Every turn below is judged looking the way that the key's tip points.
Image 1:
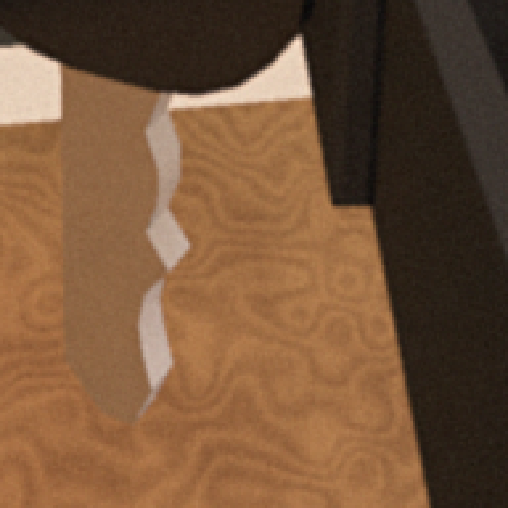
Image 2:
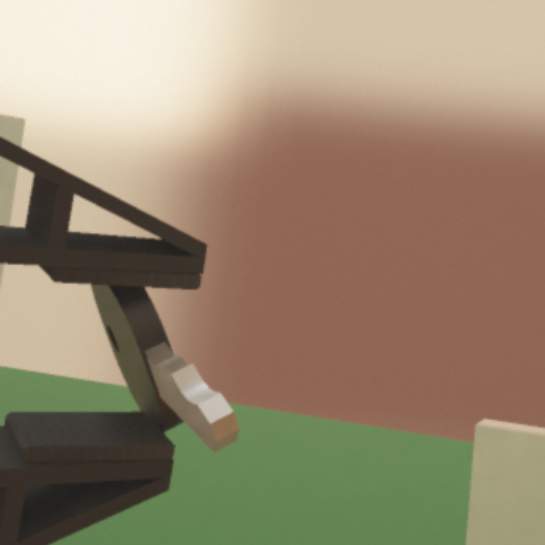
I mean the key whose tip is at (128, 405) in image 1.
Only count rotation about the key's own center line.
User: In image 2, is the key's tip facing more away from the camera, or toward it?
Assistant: Toward

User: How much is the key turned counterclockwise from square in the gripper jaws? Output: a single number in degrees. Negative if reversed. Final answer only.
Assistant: -28
